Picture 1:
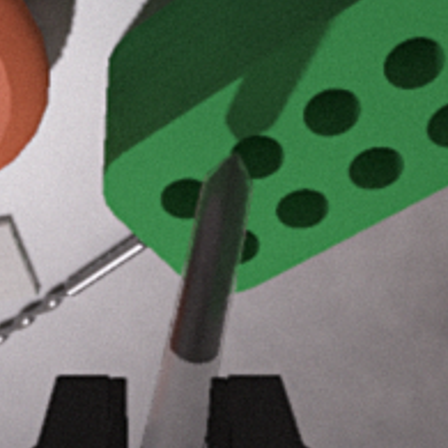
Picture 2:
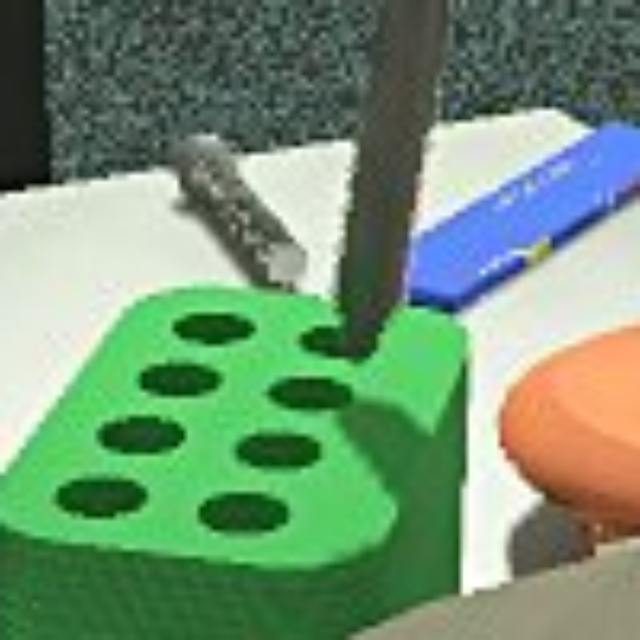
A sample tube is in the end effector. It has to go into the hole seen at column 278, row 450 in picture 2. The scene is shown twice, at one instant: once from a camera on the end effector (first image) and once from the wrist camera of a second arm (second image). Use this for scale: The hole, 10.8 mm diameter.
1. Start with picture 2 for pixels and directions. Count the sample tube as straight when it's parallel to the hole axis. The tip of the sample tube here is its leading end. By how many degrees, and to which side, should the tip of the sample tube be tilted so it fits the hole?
8° to the right
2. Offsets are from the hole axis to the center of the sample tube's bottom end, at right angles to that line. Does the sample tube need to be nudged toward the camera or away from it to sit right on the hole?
Toward it
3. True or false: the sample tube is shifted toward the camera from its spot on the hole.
False
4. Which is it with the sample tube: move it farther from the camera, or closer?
Move it closer to the camera, 16.9 mm.
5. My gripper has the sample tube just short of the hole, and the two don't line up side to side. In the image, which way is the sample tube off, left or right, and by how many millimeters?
Right, 9.3 mm
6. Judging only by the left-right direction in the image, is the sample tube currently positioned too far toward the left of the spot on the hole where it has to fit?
No
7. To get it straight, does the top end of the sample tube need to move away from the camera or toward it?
Toward
